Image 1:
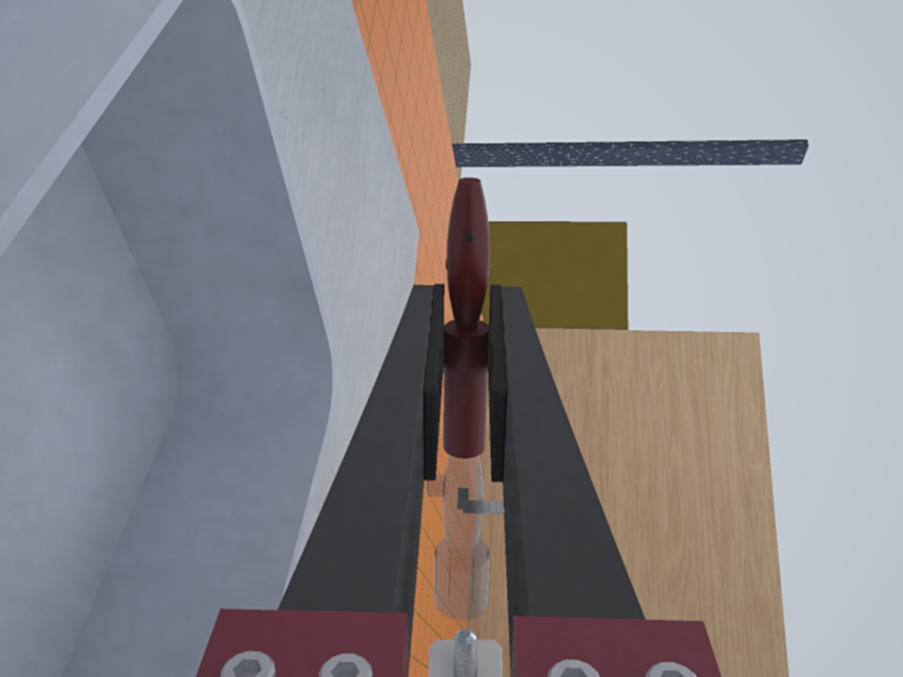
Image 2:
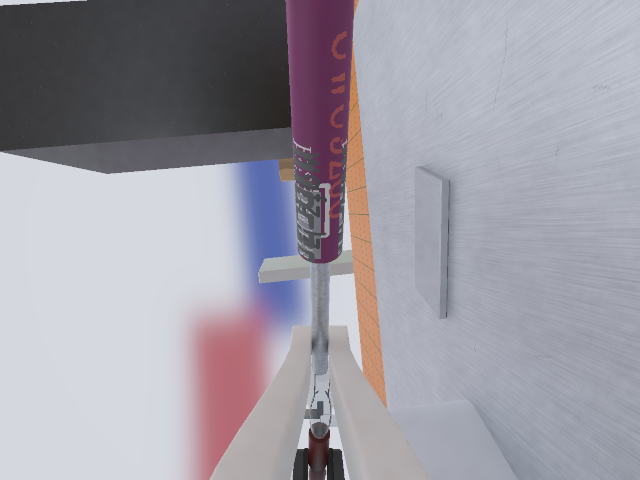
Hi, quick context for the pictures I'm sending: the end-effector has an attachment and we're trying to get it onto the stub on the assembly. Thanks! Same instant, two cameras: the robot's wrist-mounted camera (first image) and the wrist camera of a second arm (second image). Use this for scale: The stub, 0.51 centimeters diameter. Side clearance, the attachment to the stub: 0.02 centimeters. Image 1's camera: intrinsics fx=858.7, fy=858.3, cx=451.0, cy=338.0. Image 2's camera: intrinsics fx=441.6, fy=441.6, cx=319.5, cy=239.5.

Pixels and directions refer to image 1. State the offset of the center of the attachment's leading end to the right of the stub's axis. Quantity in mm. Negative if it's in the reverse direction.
-0.9
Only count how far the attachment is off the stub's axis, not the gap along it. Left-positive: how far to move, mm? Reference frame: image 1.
-0.9 mm
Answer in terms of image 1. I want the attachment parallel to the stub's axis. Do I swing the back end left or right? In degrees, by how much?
1° left
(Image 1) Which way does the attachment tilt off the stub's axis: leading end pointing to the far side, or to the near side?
Far side
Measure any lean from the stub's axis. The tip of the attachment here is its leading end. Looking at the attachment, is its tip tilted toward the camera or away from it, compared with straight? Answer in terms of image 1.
away
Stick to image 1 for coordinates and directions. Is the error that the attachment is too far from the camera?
Yes
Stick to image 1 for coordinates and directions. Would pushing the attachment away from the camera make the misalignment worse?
Yes
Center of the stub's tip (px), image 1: (465, 633)
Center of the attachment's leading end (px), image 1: (460, 601)
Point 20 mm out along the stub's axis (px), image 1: (464, 564)
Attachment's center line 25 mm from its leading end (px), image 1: (462, 513)
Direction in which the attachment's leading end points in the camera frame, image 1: [-0.01, 0.89, 0.45]
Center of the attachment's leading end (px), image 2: (322, 375)
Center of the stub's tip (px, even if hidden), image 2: (319, 370)
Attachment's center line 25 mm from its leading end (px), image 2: (320, 411)
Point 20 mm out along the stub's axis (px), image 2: (319, 400)
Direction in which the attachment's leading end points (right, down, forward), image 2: [0.03, -0.75, -0.66]
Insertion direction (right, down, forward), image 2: [0.00, -0.73, -0.68]
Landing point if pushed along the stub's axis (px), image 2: (322, 363)
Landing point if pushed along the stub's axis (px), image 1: (461, 625)
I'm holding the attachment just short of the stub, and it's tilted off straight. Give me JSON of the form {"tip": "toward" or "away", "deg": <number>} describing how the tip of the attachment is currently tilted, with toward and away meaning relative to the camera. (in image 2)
{"tip": "away", "deg": 2}
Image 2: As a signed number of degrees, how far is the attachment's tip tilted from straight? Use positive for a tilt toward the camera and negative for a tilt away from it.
-2°
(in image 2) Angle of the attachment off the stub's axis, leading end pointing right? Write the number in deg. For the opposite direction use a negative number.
1
